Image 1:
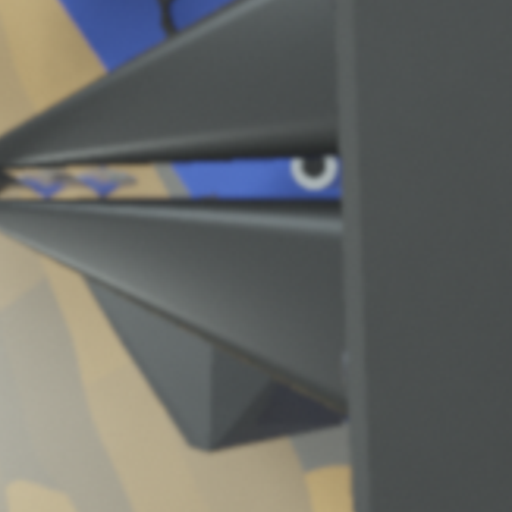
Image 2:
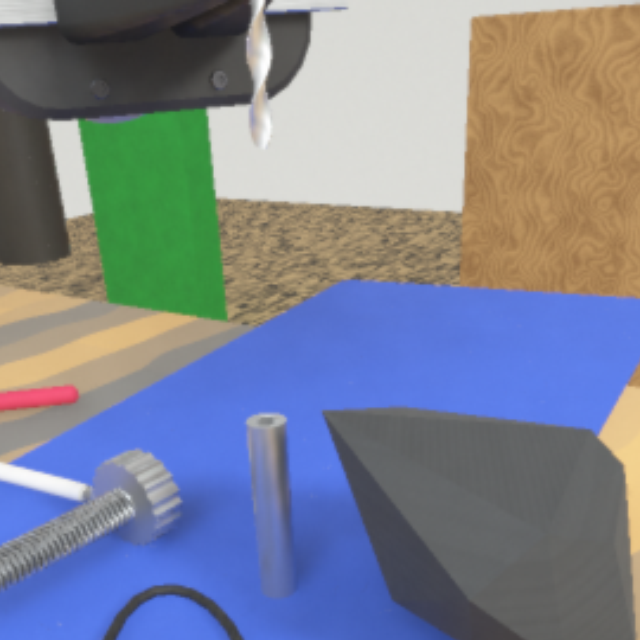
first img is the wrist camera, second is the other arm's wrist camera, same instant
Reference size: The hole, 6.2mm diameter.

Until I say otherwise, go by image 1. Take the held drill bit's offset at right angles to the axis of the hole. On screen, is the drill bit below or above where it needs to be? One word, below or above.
below

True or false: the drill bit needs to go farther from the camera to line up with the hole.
False

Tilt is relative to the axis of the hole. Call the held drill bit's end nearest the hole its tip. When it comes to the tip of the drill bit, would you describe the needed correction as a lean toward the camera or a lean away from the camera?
Away
